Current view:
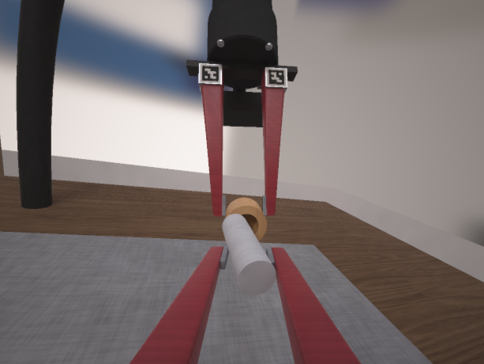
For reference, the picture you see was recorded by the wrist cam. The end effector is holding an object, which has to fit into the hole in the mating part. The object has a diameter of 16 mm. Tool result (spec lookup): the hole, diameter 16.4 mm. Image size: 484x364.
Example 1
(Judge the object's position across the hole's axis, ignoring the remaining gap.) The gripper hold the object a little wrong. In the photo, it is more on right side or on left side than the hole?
Left side
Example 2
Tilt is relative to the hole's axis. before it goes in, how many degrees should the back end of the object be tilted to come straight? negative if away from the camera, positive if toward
+4.4°
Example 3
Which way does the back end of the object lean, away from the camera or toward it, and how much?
Away from the camera, 4.4 degrees.
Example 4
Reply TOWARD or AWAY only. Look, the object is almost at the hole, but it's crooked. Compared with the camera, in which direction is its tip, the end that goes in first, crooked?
TOWARD
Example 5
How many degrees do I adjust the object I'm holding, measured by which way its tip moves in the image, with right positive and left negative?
8.4°
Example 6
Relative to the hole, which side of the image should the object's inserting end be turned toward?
Right
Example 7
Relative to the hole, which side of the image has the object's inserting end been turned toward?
Left
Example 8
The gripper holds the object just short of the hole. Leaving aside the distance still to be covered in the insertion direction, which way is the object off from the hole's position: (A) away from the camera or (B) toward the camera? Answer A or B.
B
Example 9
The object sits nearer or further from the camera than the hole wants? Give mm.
Nearer, 2.1 mm.
